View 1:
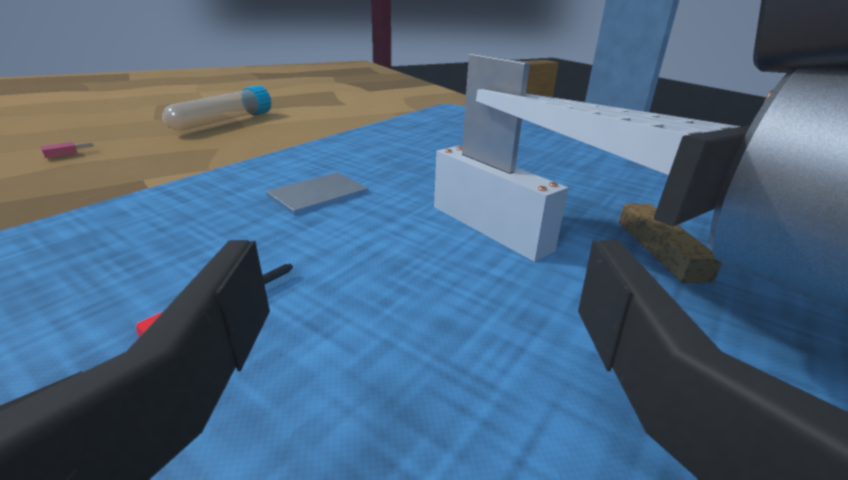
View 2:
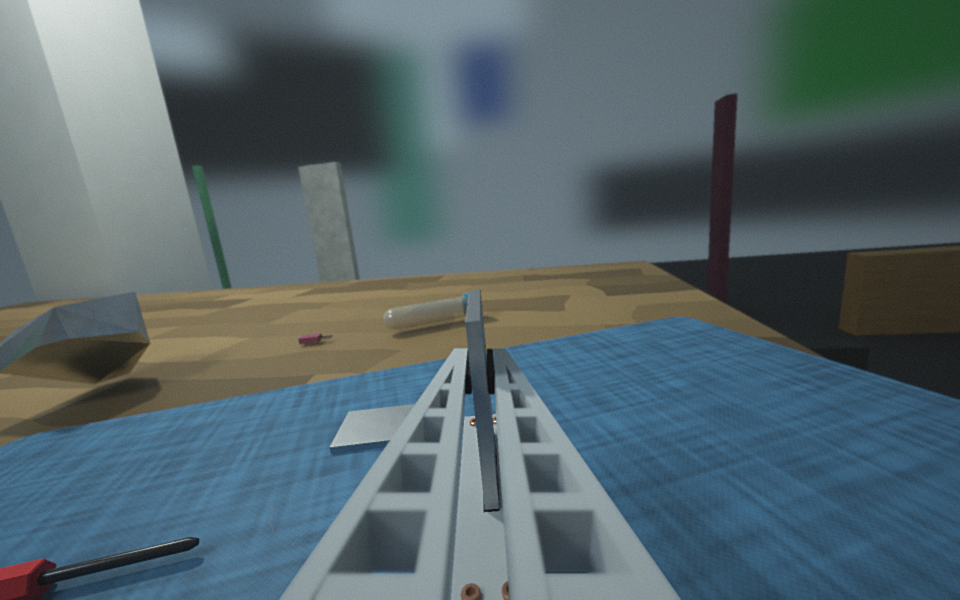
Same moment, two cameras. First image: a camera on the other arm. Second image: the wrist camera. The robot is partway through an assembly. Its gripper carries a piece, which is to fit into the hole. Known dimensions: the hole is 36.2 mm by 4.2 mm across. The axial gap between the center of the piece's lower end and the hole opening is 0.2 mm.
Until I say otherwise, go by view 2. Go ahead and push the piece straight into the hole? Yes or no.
Yes. It's lined up and straight, so guide it straight in.
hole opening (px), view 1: x=487, y=163
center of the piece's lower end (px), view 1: x=487, y=162
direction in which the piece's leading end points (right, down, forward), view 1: [-0.03, 0.87, 0.49]
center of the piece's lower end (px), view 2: x=490, y=465
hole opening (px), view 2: x=490, y=466
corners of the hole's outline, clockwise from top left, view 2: x=482, y=434, x=494, y=433, x=499, y=510, x=483, y=511
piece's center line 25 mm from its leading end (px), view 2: x=482, y=392
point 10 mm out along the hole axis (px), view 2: x=487, y=437
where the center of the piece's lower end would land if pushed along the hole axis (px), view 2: x=490, y=466
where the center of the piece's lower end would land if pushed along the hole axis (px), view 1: x=487, y=163
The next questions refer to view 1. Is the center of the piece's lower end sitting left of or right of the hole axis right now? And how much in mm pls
0 mm
